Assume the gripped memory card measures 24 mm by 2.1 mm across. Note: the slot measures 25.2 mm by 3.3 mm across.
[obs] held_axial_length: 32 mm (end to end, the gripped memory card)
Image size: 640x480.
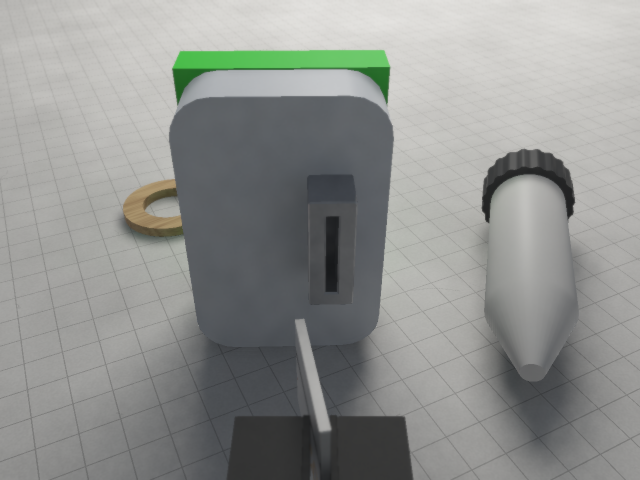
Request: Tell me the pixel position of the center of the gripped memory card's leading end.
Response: [300, 359]
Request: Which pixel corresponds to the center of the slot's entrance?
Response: [331, 257]
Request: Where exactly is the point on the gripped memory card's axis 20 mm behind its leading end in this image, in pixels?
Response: [315, 426]
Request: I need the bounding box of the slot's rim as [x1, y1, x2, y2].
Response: [325, 217, 339, 293]
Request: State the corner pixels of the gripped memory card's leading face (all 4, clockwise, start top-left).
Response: [294, 319], [304, 318], [306, 396], [297, 398]
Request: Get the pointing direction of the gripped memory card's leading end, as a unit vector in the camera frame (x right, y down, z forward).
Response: [-0.17, -0.51, 0.84]
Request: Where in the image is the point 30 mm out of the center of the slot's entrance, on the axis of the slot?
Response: [338, 338]
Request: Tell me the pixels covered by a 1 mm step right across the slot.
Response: 3.8
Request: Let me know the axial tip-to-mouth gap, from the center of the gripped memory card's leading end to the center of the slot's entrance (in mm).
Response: 30.7
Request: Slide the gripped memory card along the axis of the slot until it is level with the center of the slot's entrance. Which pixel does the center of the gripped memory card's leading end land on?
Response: [299, 274]
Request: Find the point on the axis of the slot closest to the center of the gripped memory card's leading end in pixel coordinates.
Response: [338, 340]
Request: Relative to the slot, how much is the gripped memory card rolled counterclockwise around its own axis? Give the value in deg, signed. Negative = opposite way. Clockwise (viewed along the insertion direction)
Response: 0
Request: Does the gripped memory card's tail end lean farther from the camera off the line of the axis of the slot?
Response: no
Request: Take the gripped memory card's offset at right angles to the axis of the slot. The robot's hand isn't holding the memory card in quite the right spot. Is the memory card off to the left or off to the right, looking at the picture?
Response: It's off to the left.
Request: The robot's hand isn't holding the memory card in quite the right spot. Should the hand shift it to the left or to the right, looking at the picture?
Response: It should shift it to the right.
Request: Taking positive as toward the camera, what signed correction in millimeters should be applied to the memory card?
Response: +5.6 mm
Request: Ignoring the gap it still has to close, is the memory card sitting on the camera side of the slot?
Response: No
